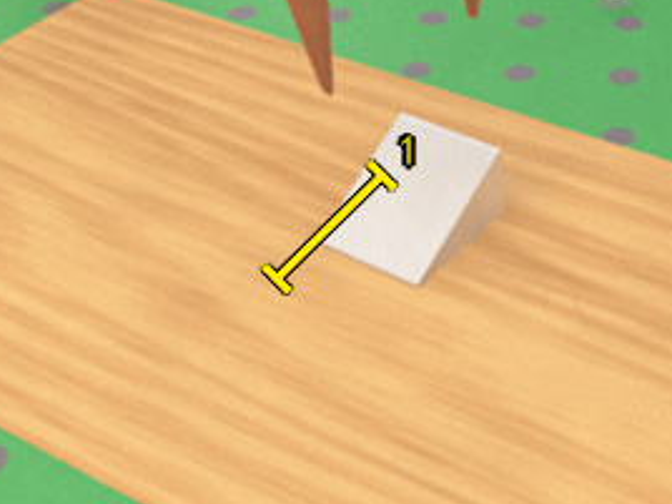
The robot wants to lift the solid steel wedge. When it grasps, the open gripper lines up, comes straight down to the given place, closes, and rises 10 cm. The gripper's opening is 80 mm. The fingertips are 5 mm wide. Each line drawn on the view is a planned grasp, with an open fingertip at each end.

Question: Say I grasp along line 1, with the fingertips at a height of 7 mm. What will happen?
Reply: A finger hits the solid steel wedge on the way in.
